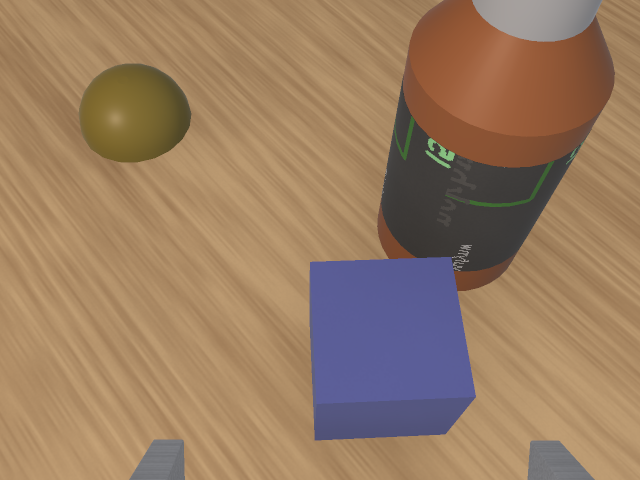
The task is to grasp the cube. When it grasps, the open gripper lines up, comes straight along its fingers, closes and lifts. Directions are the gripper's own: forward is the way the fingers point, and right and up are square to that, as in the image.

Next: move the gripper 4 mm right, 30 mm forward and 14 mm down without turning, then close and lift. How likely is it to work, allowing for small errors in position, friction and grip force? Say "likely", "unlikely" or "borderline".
unlikely
